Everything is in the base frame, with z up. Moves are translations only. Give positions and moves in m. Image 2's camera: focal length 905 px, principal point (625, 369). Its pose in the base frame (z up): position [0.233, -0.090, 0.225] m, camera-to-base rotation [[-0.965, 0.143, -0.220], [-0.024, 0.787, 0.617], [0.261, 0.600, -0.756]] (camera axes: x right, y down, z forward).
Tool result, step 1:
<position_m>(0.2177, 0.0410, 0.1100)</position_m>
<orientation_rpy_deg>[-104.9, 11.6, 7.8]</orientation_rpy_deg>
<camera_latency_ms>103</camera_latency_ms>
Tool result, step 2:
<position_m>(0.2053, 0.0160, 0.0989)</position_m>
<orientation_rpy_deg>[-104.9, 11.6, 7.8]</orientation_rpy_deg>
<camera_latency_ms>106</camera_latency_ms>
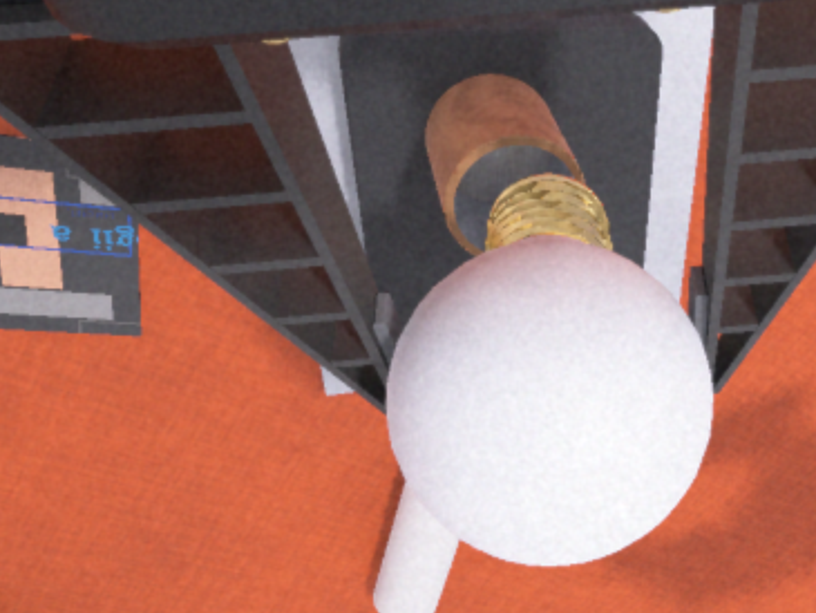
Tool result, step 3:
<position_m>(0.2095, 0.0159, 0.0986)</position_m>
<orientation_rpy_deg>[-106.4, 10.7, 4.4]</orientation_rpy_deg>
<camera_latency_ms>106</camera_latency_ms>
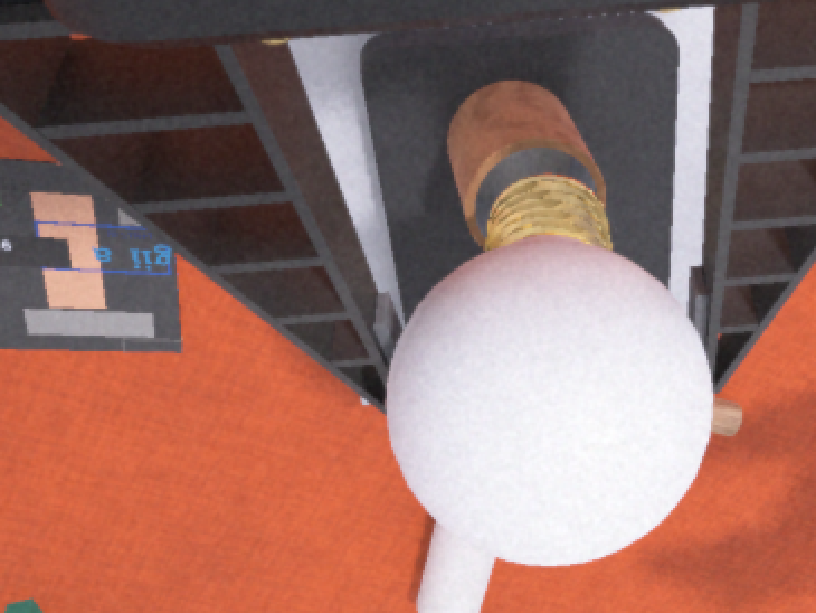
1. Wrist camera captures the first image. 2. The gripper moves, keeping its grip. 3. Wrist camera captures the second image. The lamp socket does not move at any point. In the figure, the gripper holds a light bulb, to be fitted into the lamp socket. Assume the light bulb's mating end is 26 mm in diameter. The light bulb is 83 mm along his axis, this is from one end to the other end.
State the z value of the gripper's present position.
0.0986
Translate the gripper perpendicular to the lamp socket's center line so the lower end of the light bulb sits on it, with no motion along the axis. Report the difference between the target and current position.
(0.0012, -0.0018, 0.0000)
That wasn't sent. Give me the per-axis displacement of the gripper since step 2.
(0.0042, -0.0001, -0.0003)
